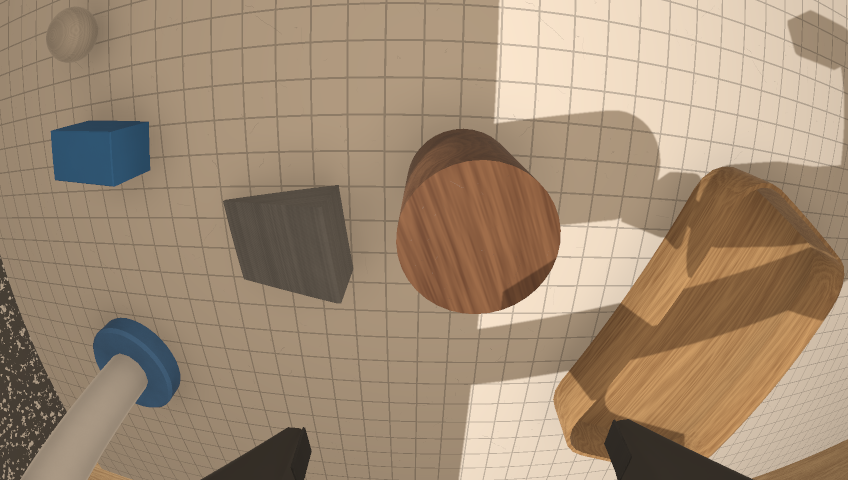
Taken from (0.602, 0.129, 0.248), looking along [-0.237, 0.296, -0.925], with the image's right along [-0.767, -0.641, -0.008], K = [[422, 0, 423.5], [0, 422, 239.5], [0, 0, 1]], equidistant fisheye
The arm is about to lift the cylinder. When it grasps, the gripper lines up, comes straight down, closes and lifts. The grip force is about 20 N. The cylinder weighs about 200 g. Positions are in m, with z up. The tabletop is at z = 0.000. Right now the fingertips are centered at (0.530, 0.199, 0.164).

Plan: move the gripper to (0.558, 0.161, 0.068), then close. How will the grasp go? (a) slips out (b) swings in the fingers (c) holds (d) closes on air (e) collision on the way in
c

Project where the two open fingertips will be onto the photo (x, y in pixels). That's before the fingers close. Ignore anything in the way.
(352, 197) and (558, 197)
